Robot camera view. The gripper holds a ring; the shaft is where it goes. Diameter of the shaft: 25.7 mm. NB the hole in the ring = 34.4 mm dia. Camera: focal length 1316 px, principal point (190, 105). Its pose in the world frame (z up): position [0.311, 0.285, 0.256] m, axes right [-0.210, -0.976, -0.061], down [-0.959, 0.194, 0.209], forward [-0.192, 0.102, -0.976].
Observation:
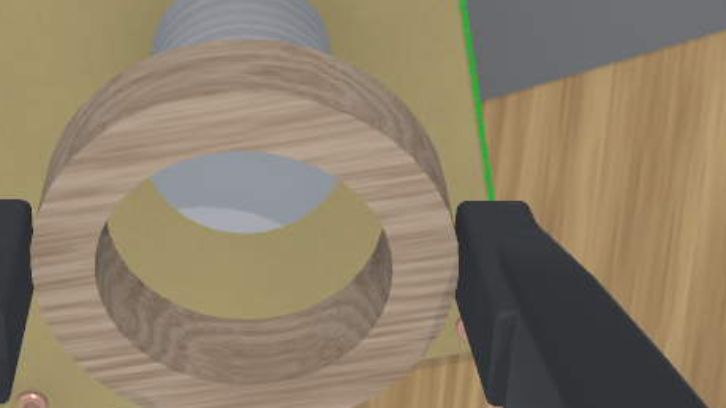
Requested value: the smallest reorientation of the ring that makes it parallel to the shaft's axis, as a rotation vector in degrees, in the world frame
[3, 6, 1]
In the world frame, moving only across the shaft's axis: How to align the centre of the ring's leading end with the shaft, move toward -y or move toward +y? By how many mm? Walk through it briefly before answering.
Move to the right ≈ 0.7 mm, along [-0.15, -0.99, -0.03]
Move further from the camera ≈ -6.8 mm, along [-0.96, 0.15, -0.22]
y: 0.7 × -0.99 + -6.8 × 0.15 = -1.7 mm
So: -y, 1.7 mm
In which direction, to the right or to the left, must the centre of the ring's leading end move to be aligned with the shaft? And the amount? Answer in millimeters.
Right, 0.7 mm
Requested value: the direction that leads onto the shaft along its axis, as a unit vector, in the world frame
[0.23, 0.00, -0.97]
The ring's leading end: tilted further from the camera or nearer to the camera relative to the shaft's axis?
Nearer
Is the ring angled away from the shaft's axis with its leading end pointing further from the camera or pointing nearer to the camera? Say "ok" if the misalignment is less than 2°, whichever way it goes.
Nearer
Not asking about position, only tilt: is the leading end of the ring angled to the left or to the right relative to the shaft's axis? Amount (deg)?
Right, 2°
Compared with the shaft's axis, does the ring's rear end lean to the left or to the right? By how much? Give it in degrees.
Left, 2°
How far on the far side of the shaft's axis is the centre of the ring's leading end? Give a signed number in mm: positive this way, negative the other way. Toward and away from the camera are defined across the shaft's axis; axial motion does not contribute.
6.8
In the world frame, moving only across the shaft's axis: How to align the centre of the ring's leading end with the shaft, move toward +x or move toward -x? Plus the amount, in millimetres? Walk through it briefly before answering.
Move to the right ≈ 0.7 mm, along [-0.15, -0.99, -0.03]
Move further from the camera ≈ -6.8 mm, along [-0.96, 0.15, -0.22]
x: 0.7 × -0.15 + -6.8 × -0.96 = 6.4 mm
So: +x, 6.4 mm
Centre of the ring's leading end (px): (244, 212)
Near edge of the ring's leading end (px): (233, 37)
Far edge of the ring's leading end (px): (253, 362)
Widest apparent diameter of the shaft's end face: 206 px
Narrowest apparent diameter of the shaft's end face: 183 px
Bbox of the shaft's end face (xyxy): [143, 49, 348, 232]
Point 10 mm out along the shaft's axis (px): (247, 181)
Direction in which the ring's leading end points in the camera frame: [0.05, -0.53, 0.85]
